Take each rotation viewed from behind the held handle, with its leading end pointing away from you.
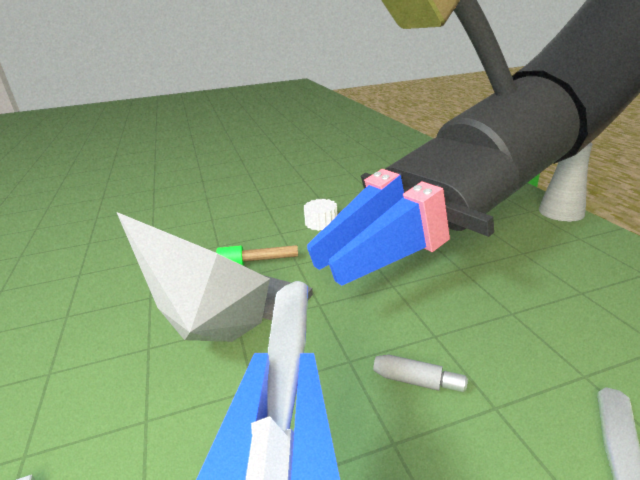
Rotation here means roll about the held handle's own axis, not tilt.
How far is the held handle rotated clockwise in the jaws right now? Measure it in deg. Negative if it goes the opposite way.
-28
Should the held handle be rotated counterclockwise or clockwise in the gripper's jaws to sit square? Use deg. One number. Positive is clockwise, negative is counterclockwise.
+28
